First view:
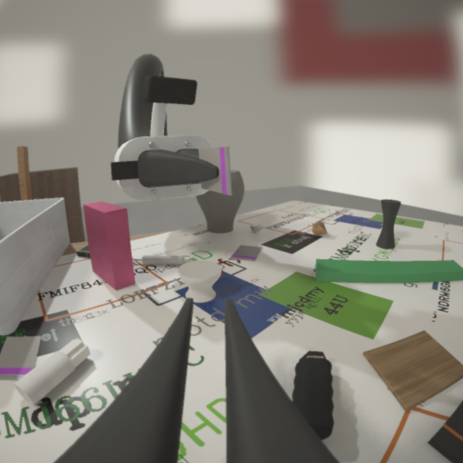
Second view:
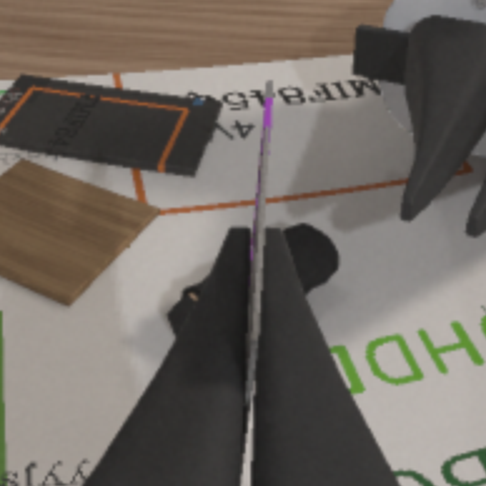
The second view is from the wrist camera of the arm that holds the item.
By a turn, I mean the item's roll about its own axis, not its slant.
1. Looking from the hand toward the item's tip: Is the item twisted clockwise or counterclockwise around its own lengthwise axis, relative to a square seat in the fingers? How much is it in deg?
2° clockwise
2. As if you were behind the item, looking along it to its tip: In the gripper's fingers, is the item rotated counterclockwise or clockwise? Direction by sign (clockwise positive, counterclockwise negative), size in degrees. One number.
2
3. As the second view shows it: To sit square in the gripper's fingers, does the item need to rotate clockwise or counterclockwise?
counterclockwise
